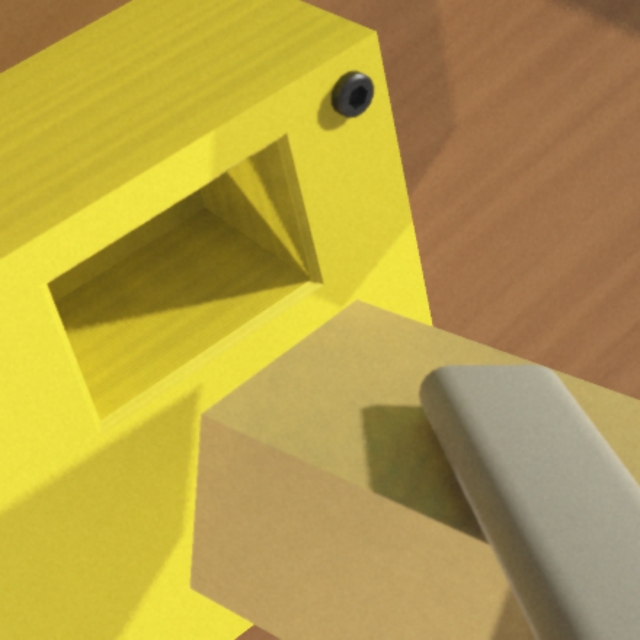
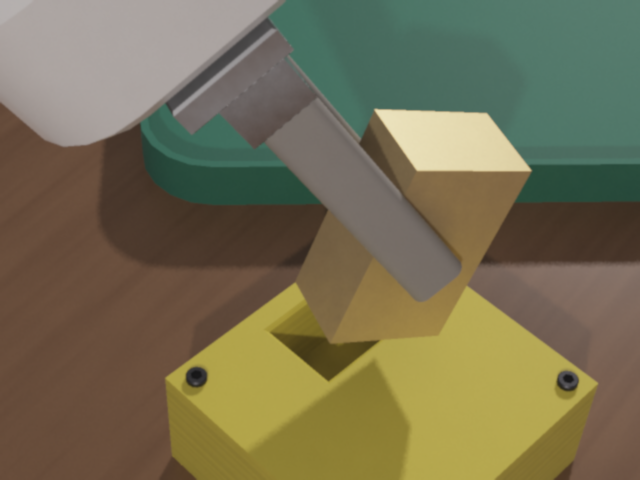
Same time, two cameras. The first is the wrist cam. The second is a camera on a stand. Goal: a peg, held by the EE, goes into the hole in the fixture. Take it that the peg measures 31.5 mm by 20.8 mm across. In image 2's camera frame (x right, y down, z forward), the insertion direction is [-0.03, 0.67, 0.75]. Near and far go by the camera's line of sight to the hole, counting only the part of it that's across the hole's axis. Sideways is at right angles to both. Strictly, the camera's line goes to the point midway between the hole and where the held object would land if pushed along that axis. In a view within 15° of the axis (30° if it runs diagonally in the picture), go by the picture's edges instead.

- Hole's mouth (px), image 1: (192, 285)
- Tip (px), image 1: (277, 435)
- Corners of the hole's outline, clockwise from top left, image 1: (50, 287), (281, 143), (316, 282), (104, 425)
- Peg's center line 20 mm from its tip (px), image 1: (452, 513)
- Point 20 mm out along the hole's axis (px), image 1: (302, 370)
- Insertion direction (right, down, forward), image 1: [-0.48, -0.33, 0.81]
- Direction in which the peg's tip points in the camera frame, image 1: [-0.76, -0.23, 0.61]
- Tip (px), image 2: (367, 308)
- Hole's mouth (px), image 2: (343, 319)
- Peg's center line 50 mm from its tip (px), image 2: (448, 149)
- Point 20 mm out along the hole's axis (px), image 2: (346, 269)
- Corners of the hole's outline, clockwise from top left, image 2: (268, 329), (356, 264), (415, 310), (328, 379)
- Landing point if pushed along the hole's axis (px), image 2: (363, 349)
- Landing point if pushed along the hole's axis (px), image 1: (192, 362)
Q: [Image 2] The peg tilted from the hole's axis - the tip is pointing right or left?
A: Left
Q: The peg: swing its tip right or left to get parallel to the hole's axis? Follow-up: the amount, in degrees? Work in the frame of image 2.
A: Right, 17.3°
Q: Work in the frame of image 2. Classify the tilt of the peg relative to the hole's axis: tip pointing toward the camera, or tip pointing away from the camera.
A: Toward
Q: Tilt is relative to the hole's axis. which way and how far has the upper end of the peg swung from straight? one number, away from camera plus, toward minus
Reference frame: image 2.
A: +11.5°
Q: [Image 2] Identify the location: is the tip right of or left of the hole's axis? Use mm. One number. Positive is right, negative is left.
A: 5.8
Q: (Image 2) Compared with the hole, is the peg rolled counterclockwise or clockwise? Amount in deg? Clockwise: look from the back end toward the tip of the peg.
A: Clockwise, 21.4°
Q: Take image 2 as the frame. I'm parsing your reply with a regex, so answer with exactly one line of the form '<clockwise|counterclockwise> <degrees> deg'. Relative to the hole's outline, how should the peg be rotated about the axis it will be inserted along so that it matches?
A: counterclockwise 21.4 deg
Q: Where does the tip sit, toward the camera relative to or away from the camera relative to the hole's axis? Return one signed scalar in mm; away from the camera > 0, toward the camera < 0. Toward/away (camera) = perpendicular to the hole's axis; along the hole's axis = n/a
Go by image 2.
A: -8.9
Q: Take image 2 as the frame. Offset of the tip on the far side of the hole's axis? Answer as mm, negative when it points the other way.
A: -8.9
